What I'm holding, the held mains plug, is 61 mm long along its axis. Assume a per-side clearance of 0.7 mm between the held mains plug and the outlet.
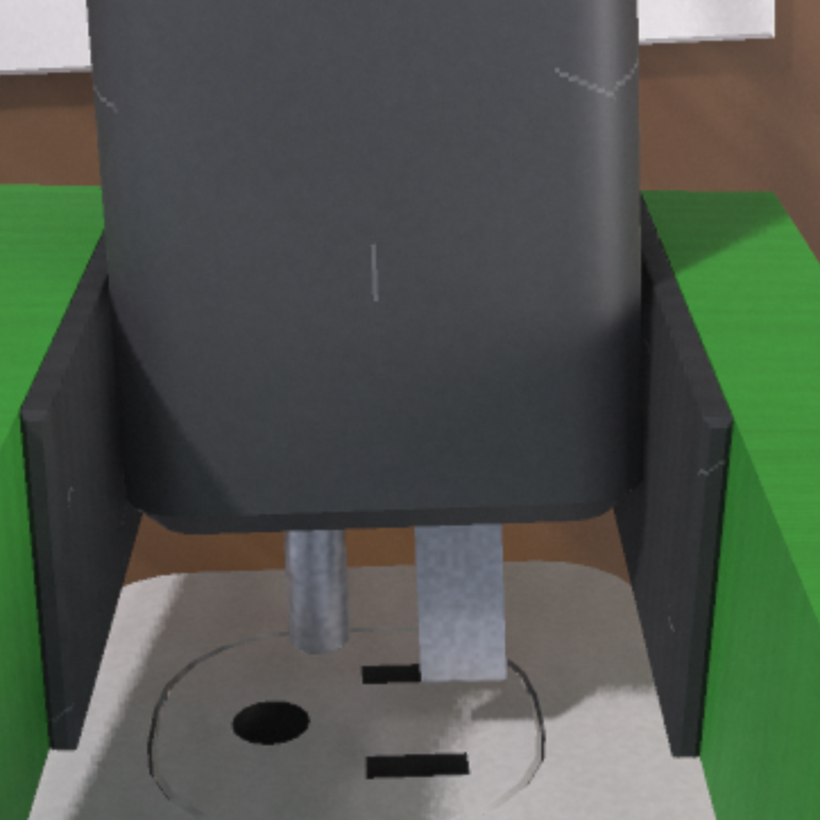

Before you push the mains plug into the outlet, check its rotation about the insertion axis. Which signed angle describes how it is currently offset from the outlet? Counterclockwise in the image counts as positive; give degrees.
-3°
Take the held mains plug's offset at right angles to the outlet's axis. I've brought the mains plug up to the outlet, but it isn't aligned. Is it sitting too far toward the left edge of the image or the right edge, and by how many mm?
The right edge, 3.9 mm
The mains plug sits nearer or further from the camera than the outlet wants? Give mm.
Further, 2.6 mm.
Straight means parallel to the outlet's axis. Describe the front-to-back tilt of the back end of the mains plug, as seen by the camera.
Leaning away from the camera
